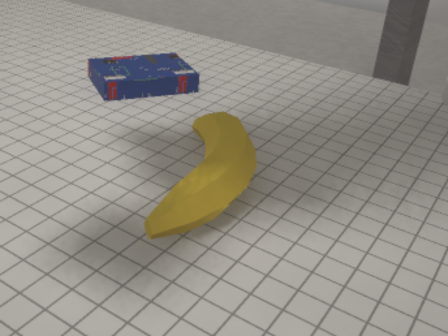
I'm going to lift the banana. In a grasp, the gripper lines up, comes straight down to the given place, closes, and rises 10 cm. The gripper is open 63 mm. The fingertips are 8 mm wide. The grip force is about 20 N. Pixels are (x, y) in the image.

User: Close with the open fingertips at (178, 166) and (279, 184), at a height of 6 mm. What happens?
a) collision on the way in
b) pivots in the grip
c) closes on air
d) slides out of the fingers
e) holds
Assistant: e
